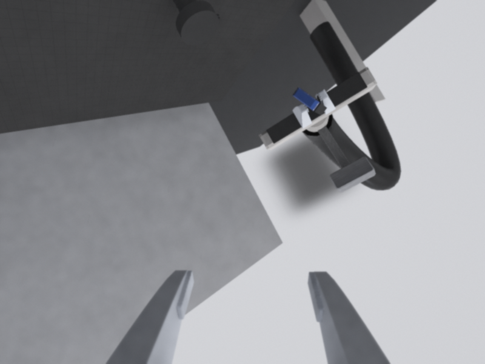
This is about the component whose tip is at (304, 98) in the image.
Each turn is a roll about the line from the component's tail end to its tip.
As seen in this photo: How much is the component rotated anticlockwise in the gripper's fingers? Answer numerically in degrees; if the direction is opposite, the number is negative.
22

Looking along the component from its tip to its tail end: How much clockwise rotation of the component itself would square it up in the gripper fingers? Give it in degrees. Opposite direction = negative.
22
